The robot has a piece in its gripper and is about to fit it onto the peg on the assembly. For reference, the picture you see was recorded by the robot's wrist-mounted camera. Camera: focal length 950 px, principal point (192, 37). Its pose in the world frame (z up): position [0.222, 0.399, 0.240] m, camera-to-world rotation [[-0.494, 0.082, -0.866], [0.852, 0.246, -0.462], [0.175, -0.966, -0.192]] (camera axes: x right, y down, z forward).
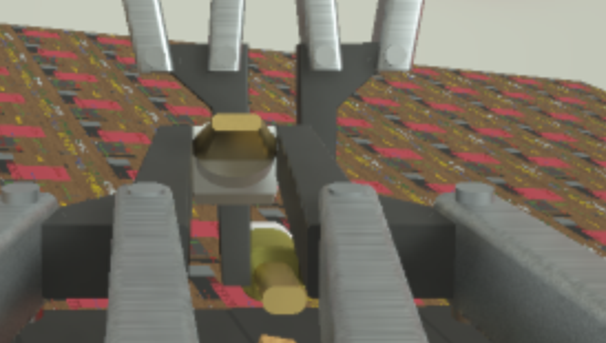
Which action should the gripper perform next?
Swing the piece's rear end 2 deg to the right and 16 deg toward the bottom of the picture, pivoting on its leading end. Move the piece 10 mm to the right and 25 mm toward the bottom of the picture. Then slide it straight on.

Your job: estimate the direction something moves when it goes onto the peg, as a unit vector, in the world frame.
[-0.86, -0.47, -0.21]

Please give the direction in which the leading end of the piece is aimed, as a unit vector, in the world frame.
[-0.82, -0.34, -0.47]

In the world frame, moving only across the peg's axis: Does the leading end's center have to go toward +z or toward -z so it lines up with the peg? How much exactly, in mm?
-z, 22 mm

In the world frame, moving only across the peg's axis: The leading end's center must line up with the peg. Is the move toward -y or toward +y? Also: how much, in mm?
+y, 15 mm

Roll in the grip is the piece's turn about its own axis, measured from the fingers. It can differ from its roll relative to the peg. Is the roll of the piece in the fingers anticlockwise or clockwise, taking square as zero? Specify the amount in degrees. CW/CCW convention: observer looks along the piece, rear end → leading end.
0 deg

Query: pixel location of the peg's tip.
(284, 300)

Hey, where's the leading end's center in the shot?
(233, 174)

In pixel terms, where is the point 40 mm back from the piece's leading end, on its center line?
(236, 132)

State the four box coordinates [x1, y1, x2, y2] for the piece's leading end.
[193, 143, 273, 205]

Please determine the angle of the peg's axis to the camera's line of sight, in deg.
16 deg

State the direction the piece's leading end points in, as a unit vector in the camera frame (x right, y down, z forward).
[0.03, 0.30, 0.95]

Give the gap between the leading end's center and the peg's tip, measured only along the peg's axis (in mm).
3 mm

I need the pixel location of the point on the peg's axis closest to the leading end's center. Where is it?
(285, 303)

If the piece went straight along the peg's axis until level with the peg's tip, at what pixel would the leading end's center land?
(232, 172)

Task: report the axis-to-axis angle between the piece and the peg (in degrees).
17 deg
